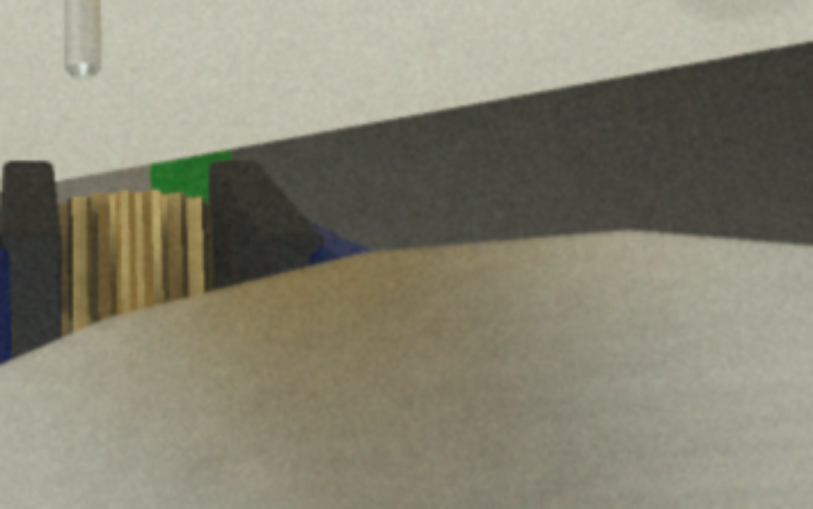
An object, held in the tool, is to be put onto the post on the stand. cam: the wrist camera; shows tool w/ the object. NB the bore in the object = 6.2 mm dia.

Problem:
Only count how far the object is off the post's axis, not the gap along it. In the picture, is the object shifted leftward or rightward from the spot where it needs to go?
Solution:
It's shifted rightward.
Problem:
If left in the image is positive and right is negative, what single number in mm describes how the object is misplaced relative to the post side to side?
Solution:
-7 mm
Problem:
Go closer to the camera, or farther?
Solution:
Farther.
